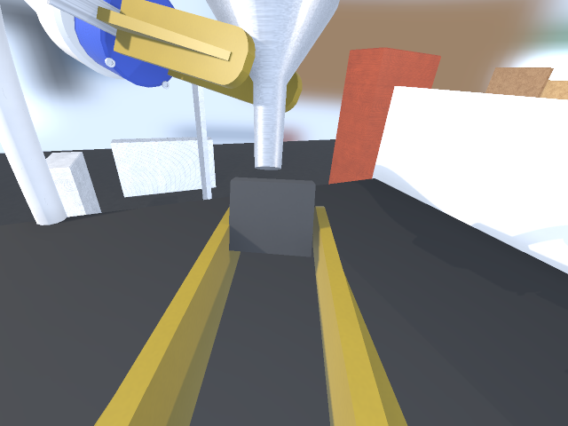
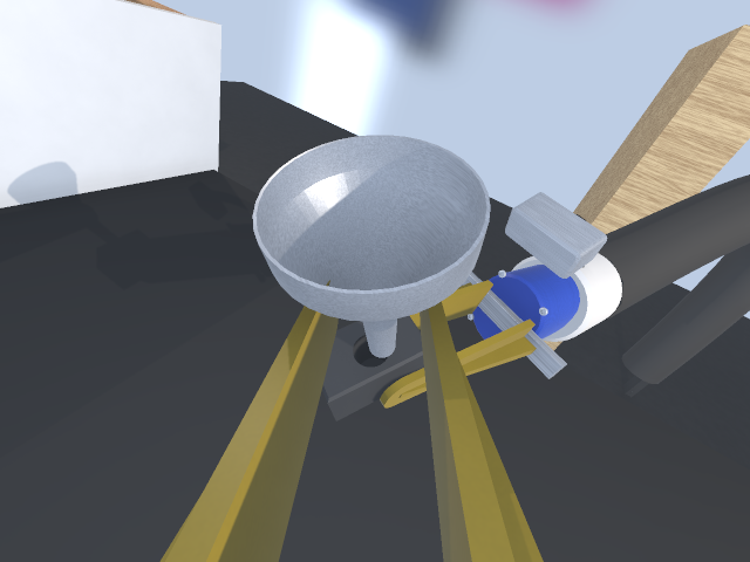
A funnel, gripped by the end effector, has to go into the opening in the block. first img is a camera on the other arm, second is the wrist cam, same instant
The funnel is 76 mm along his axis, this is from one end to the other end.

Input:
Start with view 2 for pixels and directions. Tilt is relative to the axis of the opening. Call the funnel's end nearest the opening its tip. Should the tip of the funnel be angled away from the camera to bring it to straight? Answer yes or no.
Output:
no
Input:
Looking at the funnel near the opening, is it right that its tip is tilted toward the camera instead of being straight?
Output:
No
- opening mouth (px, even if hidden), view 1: (275, 182)
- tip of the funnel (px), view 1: (268, 168)
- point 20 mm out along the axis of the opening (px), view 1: (278, 134)
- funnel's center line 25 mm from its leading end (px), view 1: (269, 105)
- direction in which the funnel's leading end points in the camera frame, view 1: [-0.03, 1.00, 0.05]
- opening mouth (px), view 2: (371, 349)
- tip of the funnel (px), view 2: (382, 345)
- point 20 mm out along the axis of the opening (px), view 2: (368, 325)
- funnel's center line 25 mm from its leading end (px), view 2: (379, 313)
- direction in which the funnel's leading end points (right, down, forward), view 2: [0.05, 0.60, 0.80]
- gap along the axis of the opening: 0.005 m
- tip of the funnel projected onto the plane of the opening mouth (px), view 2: (382, 351)
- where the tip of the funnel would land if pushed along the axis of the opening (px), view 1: (267, 181)
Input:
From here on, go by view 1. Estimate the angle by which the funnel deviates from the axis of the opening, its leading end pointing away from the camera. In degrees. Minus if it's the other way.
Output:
-1
